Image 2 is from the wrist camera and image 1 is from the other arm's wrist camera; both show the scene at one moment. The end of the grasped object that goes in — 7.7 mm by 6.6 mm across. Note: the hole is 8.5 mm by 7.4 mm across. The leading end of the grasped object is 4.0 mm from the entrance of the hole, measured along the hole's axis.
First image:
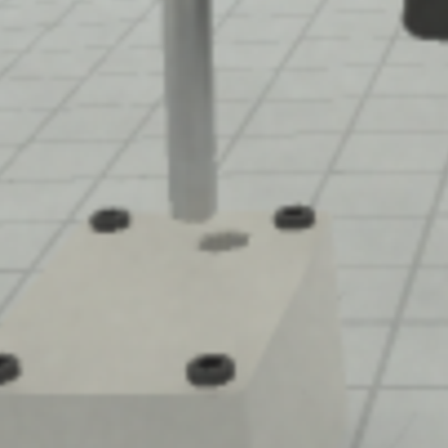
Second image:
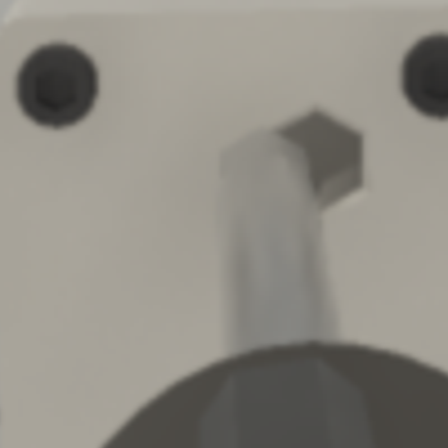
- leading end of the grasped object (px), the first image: [194, 215]
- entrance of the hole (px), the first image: [222, 240]
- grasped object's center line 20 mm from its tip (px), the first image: [189, 91]
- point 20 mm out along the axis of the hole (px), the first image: [209, 118]
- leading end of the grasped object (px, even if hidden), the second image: [261, 173]
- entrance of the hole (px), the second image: [316, 163]
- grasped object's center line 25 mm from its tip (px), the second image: [272, 257]
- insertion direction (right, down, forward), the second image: [0.00, -0.05, 1.00]
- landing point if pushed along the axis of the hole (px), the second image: [263, 159]
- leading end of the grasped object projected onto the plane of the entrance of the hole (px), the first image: [196, 239]

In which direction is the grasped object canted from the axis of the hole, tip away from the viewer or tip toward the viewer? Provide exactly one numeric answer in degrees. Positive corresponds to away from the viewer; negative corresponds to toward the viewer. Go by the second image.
3

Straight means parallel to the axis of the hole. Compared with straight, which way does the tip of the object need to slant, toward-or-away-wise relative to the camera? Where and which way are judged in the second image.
Toward the camera

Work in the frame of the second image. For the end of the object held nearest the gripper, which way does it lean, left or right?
right

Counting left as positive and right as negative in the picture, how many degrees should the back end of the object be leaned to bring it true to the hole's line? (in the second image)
3°

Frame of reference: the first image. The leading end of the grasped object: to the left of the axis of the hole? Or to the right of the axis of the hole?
left

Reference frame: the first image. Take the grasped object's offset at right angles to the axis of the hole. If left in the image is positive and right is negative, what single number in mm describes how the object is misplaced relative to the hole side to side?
+3.9 mm

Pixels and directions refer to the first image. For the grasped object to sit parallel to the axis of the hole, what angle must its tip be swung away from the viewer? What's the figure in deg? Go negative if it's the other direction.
1
